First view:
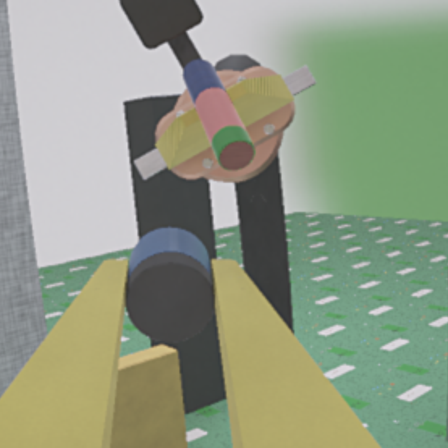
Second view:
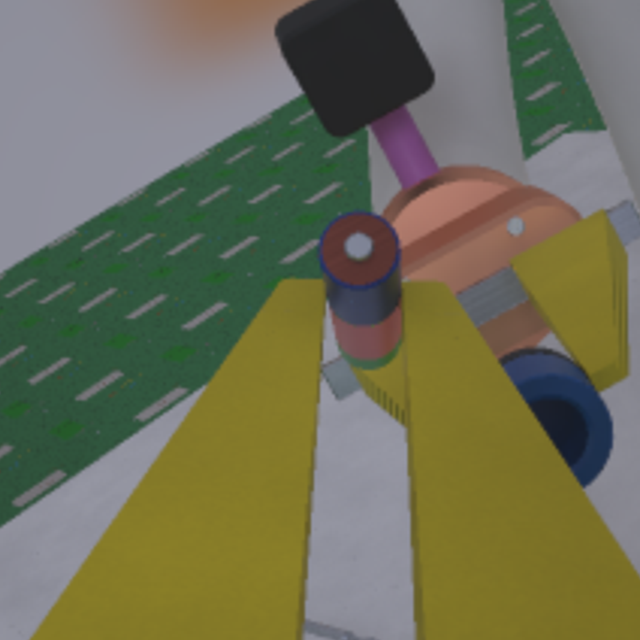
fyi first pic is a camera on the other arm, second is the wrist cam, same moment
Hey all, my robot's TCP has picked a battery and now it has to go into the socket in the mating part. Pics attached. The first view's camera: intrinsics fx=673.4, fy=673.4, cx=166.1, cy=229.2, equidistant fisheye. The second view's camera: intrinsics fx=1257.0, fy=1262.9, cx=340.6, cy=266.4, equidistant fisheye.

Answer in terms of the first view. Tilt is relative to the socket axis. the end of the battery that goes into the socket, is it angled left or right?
right
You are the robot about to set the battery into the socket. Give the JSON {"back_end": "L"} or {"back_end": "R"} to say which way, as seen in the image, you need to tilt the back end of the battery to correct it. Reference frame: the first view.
{"back_end": "R"}
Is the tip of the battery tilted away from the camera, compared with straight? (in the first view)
Yes
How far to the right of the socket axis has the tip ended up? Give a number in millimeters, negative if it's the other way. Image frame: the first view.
22.8
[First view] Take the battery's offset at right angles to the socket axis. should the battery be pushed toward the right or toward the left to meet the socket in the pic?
toward the left
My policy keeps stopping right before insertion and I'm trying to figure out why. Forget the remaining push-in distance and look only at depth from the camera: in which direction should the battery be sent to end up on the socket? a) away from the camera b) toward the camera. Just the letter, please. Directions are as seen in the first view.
a
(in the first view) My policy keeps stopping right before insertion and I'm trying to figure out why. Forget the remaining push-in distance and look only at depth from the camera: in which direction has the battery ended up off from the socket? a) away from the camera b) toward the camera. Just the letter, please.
b
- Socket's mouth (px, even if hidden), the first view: (169, 264)
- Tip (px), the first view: (236, 156)
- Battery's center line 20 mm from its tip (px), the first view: (217, 114)
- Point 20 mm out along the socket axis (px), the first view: (168, 237)
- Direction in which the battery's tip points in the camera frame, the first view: [0.20, 0.68, -0.71]
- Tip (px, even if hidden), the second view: (369, 338)
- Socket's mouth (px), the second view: (549, 438)
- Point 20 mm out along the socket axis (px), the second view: (566, 472)
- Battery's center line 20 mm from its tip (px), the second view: (365, 303)
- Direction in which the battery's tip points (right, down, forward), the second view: [0.05, 0.31, 0.95]
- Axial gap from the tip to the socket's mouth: 3.2 mm
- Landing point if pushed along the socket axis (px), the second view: (369, 334)
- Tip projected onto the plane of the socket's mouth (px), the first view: (238, 159)
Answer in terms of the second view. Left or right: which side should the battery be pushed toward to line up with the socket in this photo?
right
